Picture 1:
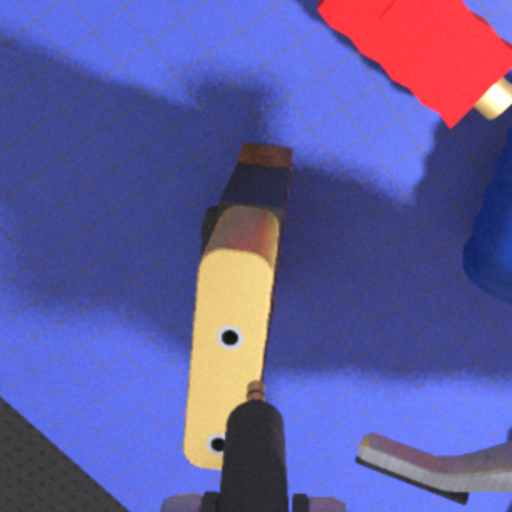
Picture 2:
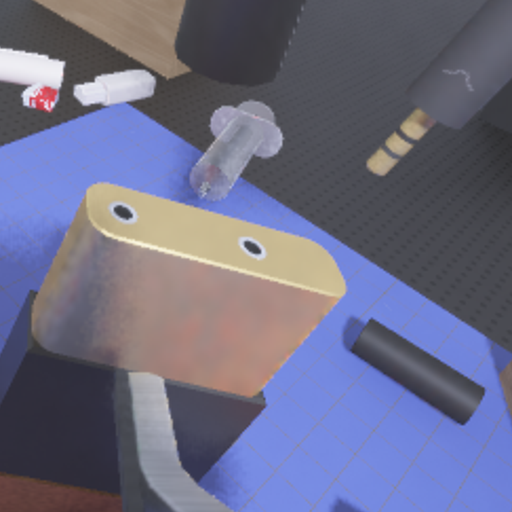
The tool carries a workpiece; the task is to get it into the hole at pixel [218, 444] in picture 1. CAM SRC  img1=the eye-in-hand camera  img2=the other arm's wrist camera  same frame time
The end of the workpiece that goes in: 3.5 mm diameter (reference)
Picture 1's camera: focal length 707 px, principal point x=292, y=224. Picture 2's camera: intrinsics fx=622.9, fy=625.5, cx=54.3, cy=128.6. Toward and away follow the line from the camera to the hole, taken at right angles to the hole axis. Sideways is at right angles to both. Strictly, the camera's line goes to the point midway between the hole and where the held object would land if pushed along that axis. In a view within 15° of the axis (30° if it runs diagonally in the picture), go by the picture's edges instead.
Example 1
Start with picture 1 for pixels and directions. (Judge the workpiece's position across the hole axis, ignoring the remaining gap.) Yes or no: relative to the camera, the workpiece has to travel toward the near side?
No
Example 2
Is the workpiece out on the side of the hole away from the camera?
No
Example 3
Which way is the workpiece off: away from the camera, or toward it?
toward
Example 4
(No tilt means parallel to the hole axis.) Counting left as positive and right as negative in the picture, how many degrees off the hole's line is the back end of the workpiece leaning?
-3°
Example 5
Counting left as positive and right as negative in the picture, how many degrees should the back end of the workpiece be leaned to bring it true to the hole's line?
3°
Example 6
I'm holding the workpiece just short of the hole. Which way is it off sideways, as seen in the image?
Right.
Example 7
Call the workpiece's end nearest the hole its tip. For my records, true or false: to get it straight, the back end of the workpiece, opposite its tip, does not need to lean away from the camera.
False
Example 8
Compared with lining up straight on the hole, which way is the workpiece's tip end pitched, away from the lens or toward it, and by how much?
Away from the lens, 4°
